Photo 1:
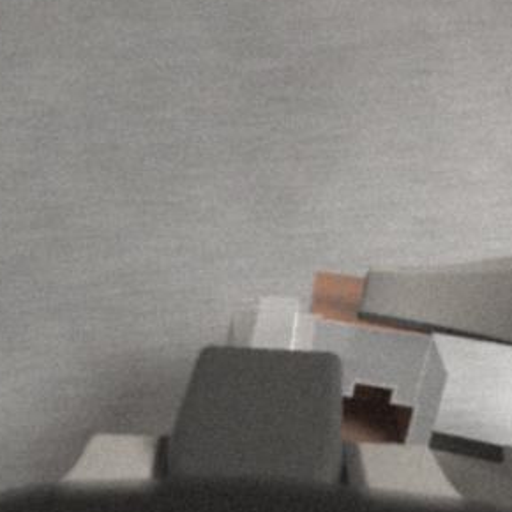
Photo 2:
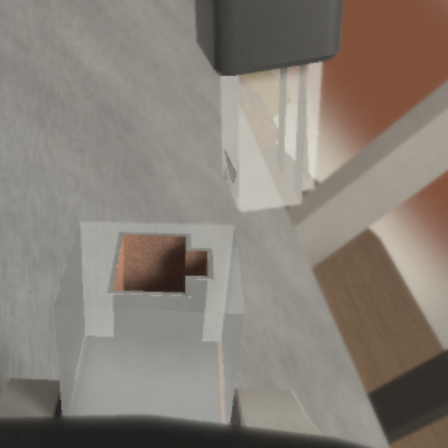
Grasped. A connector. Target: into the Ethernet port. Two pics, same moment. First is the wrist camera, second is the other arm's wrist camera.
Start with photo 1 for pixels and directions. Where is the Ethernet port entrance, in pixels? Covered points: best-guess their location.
[365, 421]
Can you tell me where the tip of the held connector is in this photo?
[277, 334]
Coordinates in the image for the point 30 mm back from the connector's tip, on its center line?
[255, 462]
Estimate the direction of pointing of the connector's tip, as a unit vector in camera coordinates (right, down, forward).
[0.20, -0.51, 0.84]
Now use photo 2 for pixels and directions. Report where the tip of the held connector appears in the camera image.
[259, 188]
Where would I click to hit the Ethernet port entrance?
[152, 261]
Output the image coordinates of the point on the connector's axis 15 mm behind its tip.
[261, 51]
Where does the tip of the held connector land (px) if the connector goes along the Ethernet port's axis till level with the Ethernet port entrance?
[257, 205]
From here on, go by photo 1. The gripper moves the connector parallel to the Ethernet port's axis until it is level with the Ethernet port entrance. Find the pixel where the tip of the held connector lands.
[278, 328]
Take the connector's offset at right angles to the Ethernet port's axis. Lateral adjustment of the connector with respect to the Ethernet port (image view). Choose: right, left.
Right
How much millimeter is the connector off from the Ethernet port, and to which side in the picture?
12.1 mm to the left
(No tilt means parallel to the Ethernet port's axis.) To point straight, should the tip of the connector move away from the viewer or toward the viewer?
away
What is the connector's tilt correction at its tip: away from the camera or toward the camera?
The tip needs 6° away from the camera.
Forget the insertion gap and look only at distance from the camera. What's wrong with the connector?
Too close to the camera.
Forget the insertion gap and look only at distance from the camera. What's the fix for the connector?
Move it away from the camera.
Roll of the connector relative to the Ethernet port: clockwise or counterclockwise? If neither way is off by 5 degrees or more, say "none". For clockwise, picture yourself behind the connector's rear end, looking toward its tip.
counterclockwise
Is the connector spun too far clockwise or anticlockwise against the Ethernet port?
anticlockwise
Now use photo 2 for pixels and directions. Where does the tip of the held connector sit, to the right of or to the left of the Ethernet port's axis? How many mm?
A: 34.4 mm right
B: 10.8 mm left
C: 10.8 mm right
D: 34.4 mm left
C
